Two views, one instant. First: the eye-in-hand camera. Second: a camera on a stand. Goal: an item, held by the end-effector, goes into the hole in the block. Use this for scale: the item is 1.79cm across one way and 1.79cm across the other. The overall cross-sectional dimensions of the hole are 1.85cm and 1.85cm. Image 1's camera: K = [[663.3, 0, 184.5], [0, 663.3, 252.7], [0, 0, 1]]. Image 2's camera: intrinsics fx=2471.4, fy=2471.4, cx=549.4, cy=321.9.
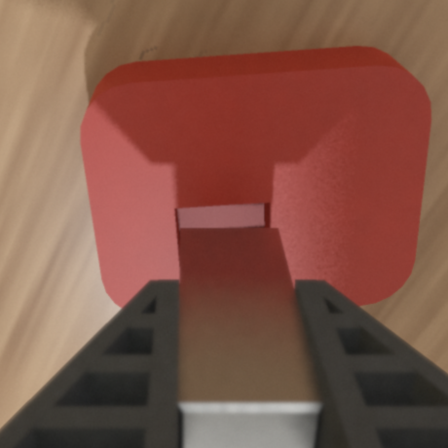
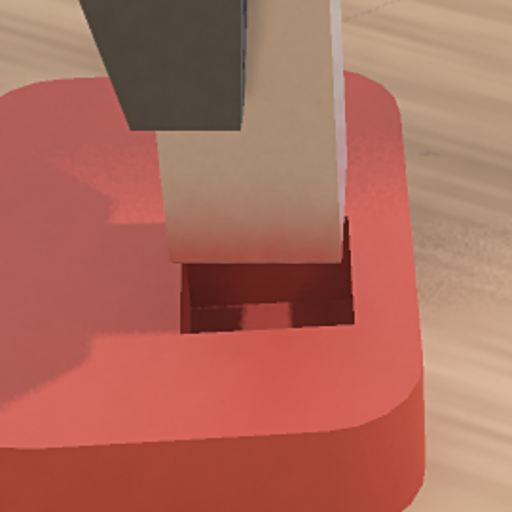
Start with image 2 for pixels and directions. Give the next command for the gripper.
Roll the item 4° counterclockwise, as seen from its back end. Then push it straight in.
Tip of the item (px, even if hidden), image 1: (227, 267)
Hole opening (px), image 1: (224, 247)
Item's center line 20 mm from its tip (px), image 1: (234, 331)
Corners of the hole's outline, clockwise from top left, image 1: (174, 208), (270, 202), (270, 283), (181, 289)
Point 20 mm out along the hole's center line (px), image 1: (230, 303)
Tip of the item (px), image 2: (261, 214)
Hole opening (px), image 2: (266, 273)
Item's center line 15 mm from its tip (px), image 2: (252, 101)
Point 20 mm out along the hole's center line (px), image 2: (254, 126)
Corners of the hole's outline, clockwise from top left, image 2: (181, 224), (348, 216), (354, 324), (179, 334)
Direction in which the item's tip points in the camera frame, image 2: [-0.02, 0.75, 0.66]
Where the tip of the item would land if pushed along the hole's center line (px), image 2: (265, 272)
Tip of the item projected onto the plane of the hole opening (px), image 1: (225, 247)
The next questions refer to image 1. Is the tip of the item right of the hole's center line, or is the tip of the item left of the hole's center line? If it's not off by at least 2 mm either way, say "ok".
ok
